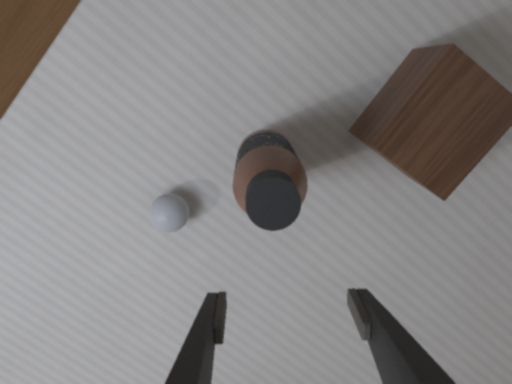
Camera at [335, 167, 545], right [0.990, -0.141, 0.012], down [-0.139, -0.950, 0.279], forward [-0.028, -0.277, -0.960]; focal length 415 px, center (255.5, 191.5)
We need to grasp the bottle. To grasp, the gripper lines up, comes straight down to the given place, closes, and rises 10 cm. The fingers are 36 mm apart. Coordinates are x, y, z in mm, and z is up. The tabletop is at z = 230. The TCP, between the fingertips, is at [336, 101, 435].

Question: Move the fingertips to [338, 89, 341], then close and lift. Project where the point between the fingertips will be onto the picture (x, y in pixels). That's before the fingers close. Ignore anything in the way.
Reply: [279, 223]

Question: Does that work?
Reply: No.

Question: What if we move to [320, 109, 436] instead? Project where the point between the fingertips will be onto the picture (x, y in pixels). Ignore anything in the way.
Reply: [228, 280]

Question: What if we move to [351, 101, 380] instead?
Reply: [310, 225]
